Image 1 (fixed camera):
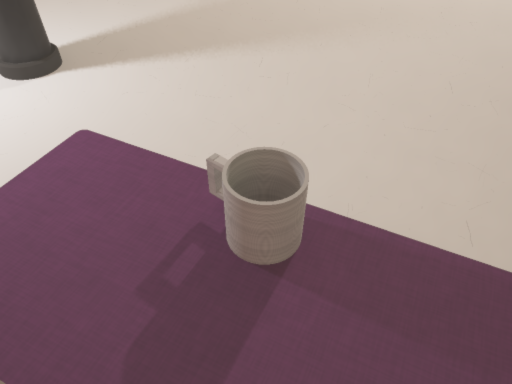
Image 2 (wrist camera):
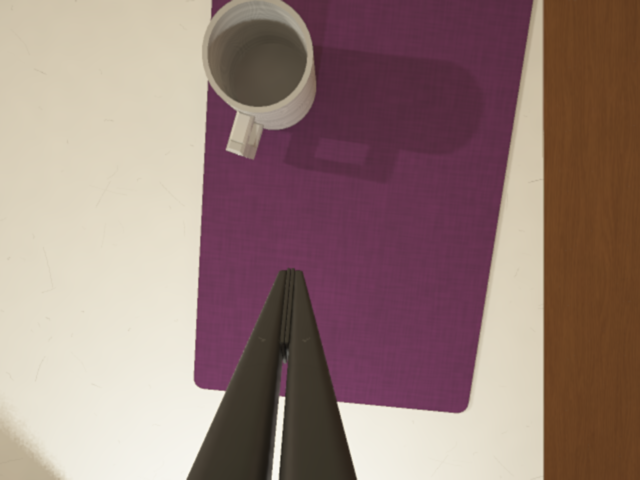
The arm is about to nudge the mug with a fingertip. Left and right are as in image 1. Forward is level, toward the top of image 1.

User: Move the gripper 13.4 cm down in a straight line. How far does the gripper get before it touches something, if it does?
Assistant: All the way
